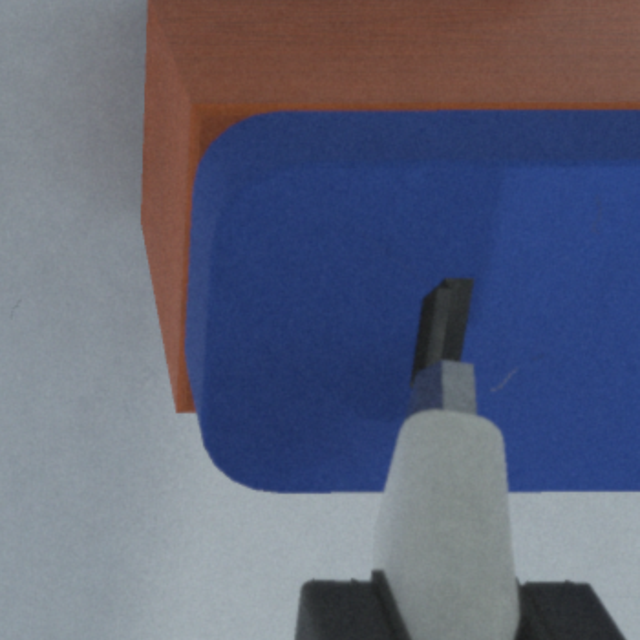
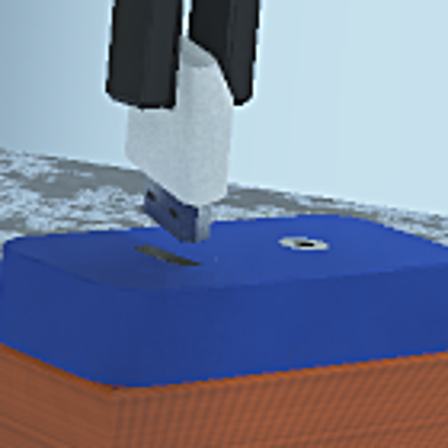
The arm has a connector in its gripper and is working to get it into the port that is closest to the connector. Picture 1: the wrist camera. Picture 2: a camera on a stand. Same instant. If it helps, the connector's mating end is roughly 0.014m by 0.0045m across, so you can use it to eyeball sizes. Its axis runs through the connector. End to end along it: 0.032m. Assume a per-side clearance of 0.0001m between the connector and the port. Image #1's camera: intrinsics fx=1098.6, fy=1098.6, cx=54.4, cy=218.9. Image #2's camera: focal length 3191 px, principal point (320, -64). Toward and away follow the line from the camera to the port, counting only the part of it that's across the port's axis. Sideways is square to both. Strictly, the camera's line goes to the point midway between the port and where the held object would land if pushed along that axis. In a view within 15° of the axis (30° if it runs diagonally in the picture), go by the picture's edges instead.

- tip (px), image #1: (432, 410)
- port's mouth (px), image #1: (439, 343)
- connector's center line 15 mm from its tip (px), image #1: (435, 542)
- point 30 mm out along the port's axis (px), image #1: (572, 548)
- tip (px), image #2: (171, 223)
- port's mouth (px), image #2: (165, 256)
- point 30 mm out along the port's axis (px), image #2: (183, 73)
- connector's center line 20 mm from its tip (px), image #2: (179, 115)
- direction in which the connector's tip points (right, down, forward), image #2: [-0.08, 0.89, 0.46]
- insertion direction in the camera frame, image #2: [-0.10, 0.99, 0.12]
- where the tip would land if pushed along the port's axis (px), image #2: (167, 262)
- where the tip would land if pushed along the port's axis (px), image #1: (411, 374)

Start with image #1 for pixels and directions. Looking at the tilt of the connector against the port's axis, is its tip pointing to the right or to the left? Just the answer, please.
right

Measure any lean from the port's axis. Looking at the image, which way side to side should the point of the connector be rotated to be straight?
Left

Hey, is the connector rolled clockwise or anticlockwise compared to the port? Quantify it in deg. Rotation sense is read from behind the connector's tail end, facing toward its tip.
1 deg clockwise

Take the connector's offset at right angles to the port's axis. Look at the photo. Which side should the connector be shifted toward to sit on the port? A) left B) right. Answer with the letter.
B

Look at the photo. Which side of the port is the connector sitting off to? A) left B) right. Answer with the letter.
A

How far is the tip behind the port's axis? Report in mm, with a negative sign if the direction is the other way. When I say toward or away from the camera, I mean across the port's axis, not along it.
2

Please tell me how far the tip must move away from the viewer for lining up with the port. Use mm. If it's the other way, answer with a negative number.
-2

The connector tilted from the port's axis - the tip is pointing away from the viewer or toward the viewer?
toward

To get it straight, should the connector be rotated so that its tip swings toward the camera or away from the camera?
Away from the camera
